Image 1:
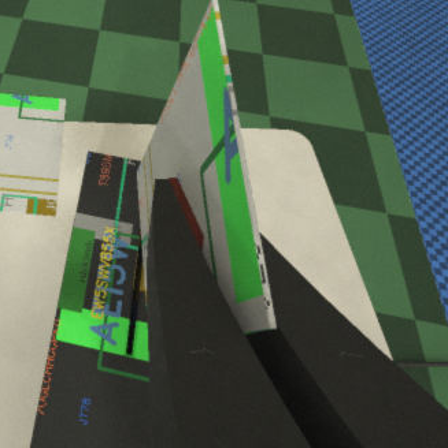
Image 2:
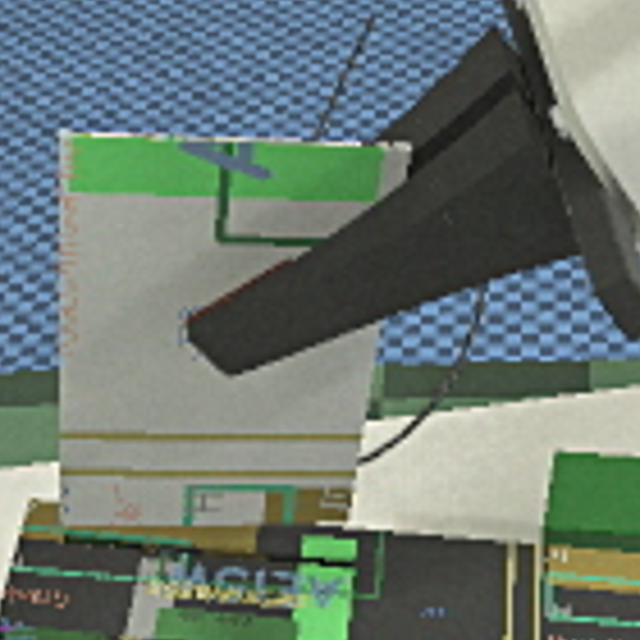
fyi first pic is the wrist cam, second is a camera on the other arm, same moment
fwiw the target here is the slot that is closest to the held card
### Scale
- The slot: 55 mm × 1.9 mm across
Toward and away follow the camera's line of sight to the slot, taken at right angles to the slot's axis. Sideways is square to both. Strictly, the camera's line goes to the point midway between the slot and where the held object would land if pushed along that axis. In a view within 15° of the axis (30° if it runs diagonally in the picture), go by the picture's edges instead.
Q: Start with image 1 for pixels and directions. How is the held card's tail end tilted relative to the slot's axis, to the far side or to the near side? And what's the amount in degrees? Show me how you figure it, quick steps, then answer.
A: If it were straight, the held card would be seen about 19° from end-on
It's seen about 16° from end-on
Its tail end leans 19 - 16 = 3° to the near side, so its tip points to the far side
Answer: 3 deg to the near side
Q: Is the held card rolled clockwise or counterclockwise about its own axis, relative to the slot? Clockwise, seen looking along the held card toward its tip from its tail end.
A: Counterclockwise
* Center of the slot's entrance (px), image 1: (140, 261)
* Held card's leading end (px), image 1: (143, 254)
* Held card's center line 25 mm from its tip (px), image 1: (160, 234)
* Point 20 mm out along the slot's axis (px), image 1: (151, 243)
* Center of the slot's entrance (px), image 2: (207, 549)
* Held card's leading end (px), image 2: (205, 523)
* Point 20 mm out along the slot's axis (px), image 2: (206, 475)
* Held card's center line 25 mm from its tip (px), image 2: (213, 427)
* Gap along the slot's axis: 7.2 mm
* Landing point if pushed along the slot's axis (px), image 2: (206, 549)
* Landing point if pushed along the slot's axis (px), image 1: (140, 261)
